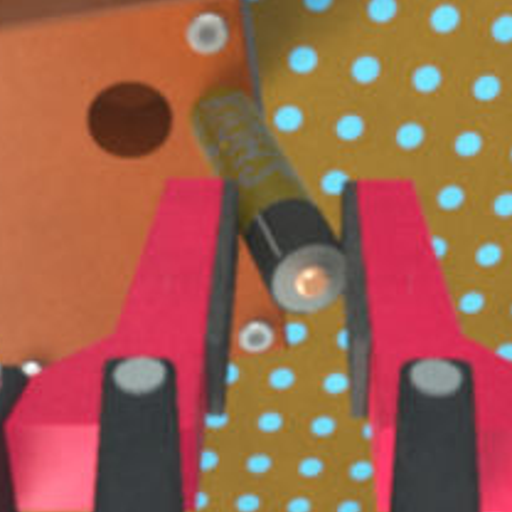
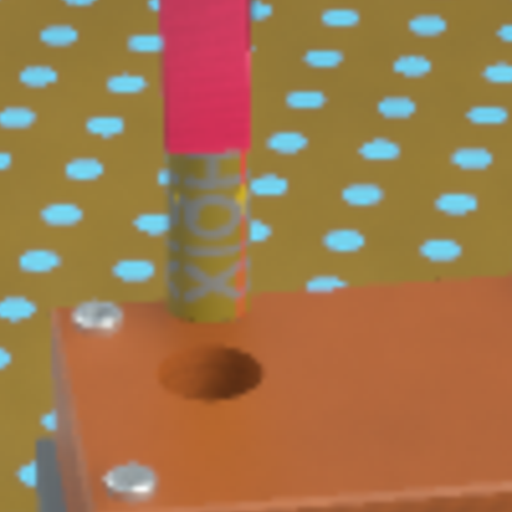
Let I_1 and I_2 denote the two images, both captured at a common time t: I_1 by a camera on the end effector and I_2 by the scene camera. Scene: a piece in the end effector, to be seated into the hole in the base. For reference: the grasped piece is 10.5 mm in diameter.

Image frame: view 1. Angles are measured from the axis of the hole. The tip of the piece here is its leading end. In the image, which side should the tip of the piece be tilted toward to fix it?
Right

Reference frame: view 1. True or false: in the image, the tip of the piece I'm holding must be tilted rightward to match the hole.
True
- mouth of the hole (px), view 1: [130, 120]
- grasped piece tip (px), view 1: [221, 116]
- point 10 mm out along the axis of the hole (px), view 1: [131, 151]
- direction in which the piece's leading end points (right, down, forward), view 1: [-0.29, -0.46, 0.84]
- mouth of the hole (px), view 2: [210, 373]
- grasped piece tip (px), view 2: [208, 309]
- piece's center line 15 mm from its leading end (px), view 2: [208, 194]
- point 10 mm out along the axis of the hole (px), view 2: [208, 301]
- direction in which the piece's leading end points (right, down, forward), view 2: [0.00, 0.88, 0.47]
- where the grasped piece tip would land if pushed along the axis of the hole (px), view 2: [208, 316]
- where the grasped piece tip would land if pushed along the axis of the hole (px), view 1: [220, 114]

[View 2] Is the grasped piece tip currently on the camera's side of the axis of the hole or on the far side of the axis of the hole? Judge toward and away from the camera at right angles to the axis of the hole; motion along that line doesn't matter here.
far side

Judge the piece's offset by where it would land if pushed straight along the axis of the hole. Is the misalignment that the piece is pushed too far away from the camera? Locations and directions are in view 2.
Yes

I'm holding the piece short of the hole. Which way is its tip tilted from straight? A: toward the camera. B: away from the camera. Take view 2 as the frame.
A

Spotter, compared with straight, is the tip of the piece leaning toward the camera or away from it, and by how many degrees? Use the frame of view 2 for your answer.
Toward the camera, 9°
